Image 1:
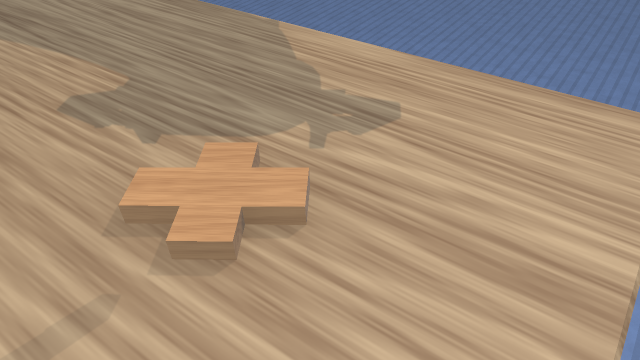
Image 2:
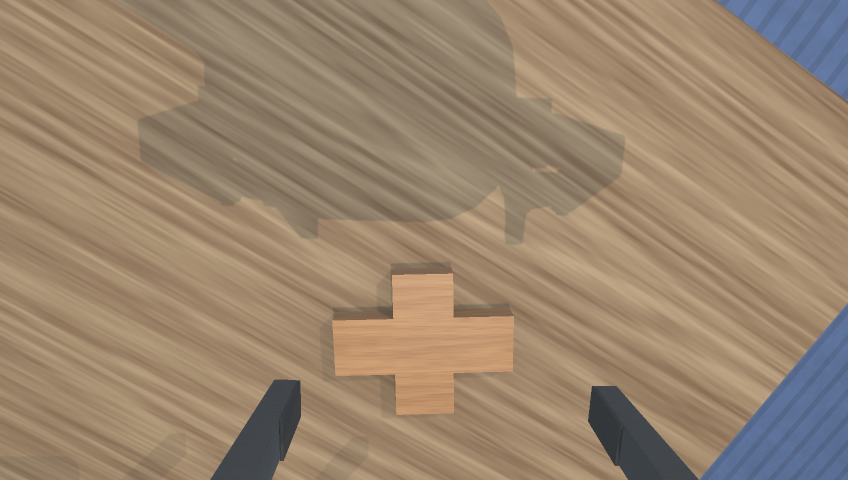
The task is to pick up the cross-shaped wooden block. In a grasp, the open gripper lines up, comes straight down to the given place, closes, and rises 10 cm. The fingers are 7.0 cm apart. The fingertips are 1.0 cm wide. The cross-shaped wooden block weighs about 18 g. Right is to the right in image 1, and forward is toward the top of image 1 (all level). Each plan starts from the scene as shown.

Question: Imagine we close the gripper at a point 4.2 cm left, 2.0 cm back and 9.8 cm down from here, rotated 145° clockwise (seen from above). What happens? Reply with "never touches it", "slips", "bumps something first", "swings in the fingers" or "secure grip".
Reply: bumps something first

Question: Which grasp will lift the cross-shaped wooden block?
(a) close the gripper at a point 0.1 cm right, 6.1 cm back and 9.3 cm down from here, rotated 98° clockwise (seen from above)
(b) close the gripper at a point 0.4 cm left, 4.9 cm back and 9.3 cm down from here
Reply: (b)

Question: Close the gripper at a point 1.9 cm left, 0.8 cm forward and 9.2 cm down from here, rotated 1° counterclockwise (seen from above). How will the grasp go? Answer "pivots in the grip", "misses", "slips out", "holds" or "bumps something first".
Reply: slips out

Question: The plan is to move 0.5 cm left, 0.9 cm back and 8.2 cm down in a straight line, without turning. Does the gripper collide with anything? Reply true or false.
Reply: false

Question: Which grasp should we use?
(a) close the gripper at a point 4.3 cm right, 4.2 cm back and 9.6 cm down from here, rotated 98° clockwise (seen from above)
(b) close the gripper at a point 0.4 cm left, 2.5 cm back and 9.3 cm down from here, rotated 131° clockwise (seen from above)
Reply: (b)

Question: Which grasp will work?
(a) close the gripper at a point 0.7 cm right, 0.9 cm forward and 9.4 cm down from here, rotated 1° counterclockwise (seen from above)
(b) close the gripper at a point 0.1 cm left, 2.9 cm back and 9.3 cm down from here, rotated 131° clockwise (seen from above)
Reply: (b)

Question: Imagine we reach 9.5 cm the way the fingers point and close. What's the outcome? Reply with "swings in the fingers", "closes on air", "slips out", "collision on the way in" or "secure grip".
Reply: secure grip

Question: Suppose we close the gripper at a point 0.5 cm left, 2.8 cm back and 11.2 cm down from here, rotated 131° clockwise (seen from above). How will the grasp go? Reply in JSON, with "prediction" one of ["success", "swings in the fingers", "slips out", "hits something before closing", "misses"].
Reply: {"prediction": "hits something before closing"}
